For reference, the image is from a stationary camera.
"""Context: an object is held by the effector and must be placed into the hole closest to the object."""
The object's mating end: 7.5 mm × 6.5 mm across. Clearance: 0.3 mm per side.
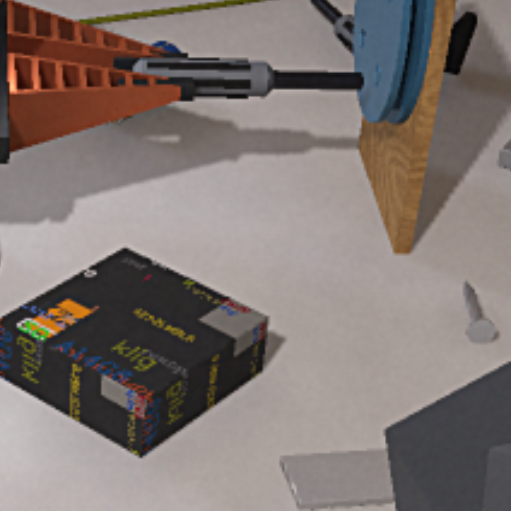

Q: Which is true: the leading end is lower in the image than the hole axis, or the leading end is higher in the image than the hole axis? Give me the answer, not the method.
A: lower
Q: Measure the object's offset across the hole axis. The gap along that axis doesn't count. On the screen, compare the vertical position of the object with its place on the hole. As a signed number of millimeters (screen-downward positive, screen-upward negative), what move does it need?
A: -3 mm
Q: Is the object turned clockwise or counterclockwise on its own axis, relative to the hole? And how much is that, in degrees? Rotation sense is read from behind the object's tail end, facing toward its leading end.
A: Can't tell exactly from this view: somewhere between 40° clockwise and 21° counterclockwise. A closer look or another angle would help.
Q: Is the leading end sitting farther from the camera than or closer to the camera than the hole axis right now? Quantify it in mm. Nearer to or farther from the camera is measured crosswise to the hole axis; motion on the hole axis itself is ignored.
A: Hard to tell from this view: somewhere between 15 mm closer and 5 mm farther. A closer look or another angle would help.
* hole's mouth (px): [377, 76]
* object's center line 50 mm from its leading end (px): [241, 78]
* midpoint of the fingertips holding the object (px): [190, 76]
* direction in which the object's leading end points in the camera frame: [1.00, 0.01, 0.08]
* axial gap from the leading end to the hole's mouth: 7 mm
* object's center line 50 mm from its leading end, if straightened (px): [241, 77]
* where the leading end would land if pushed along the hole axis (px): [378, 82]
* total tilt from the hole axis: 2°
